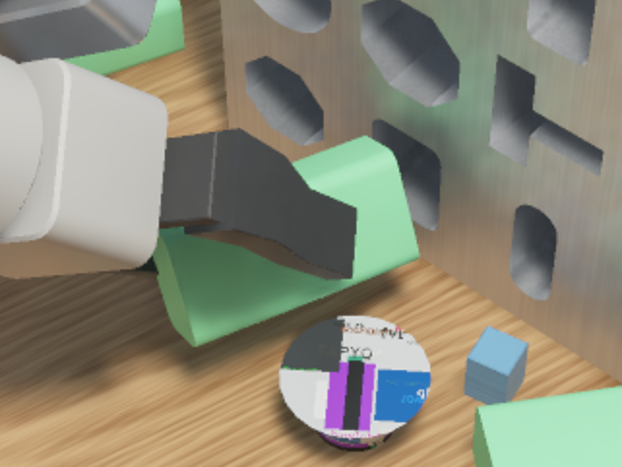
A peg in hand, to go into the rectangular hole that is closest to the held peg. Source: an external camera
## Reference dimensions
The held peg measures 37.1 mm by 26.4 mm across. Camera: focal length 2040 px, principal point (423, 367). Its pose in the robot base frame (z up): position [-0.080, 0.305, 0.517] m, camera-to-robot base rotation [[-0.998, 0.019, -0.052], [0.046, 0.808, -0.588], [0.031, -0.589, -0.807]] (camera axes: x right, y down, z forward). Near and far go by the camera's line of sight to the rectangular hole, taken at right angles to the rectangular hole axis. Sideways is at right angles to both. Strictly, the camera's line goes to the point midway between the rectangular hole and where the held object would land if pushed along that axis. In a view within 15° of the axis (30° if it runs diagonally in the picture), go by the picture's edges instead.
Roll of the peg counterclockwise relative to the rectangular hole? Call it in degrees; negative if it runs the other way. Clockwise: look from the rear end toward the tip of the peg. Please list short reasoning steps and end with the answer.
Across its tip, its midline runs from (377, 142) to (404, 251)
Matched to the rectangular hole, that would run from (391, 157) to (390, 235)
So it's rolled about 31° counterclockwise
So: 31
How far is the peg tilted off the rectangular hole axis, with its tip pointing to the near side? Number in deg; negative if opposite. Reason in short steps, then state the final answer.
If it were straight, the peg would be seen about 59° from end-on
It's seen about 72° from end-on
Its rear end leans 72 - 59 = 13° to the far side, so its tip points to the near side
So: 13
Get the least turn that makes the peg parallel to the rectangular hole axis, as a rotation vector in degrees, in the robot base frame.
[0, 0, 24]
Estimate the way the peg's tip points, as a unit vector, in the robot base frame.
[-0.91, -0.42, 0.01]
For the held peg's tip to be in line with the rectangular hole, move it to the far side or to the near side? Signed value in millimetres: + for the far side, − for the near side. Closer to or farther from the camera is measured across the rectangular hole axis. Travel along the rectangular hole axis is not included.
5.4
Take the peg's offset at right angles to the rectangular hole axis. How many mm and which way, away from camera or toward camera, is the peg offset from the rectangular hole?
5.4 mm toward the camera.
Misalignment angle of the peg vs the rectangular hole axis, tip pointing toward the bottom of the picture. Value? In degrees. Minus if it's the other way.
21
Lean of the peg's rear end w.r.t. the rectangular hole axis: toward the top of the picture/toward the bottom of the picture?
up
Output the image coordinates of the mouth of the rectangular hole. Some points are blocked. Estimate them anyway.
(405, 175)
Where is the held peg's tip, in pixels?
(391, 197)
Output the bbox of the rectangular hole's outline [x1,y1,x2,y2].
[370, 113, 442, 235]
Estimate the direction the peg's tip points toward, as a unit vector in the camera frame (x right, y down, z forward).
[0.89, -0.36, 0.29]
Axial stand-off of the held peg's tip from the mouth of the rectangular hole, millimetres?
12.7 mm
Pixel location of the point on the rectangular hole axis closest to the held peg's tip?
(380, 199)
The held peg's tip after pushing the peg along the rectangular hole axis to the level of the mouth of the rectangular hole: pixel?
(416, 173)
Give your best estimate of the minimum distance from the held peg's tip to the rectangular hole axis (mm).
5.8 mm
